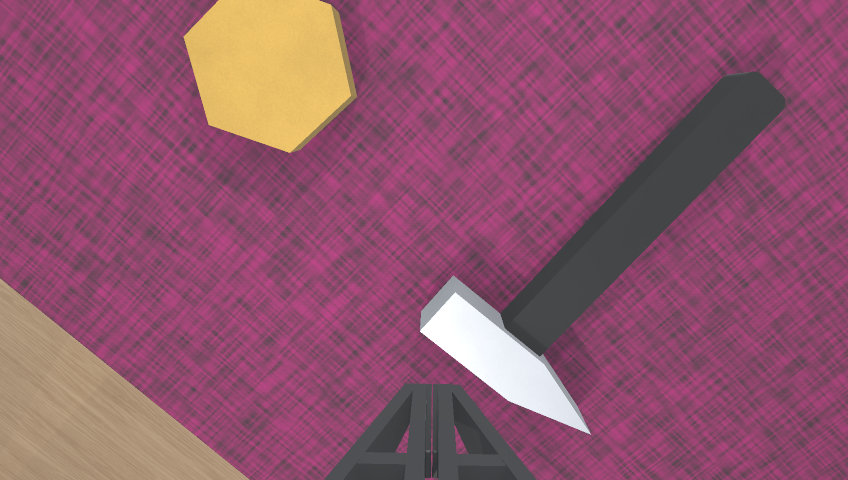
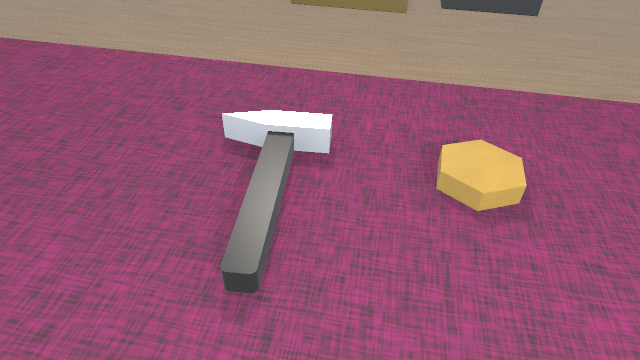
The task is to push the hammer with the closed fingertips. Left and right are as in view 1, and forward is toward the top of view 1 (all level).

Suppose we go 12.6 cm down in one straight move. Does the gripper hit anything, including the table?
No
